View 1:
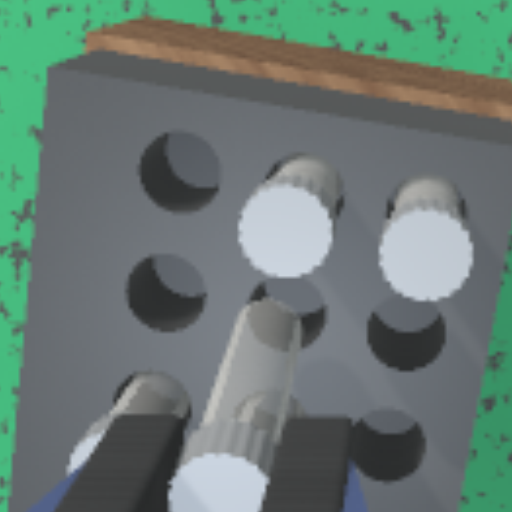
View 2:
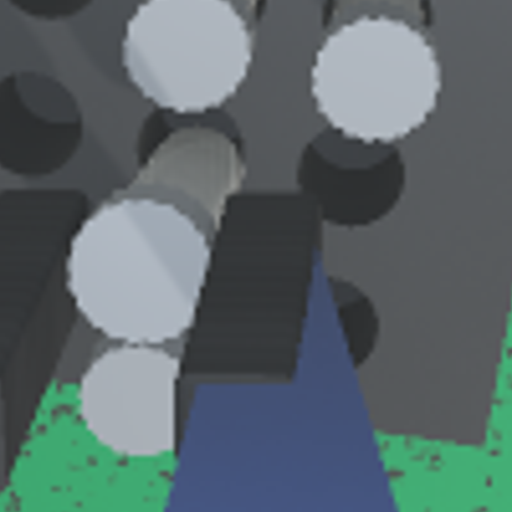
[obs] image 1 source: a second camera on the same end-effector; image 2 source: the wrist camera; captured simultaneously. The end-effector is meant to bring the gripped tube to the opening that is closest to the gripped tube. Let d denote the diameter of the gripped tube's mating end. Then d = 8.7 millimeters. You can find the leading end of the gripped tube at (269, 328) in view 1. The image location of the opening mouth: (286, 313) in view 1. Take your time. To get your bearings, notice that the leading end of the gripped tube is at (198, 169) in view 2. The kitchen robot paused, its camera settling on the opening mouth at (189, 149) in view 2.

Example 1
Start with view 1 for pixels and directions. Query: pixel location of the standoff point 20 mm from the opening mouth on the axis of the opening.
(272, 351)
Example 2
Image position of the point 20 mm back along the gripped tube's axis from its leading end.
(252, 388)
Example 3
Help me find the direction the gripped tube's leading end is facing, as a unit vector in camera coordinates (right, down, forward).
[0.00, -0.41, 0.91]
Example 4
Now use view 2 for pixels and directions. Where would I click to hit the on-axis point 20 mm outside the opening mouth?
(169, 206)
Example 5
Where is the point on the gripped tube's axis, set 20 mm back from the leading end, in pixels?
(178, 205)
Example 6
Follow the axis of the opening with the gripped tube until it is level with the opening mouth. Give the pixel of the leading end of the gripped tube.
(204, 148)
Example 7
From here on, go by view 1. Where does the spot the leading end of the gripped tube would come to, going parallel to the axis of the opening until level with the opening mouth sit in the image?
(275, 313)
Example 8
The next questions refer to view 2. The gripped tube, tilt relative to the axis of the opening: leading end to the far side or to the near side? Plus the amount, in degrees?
6° to the far side
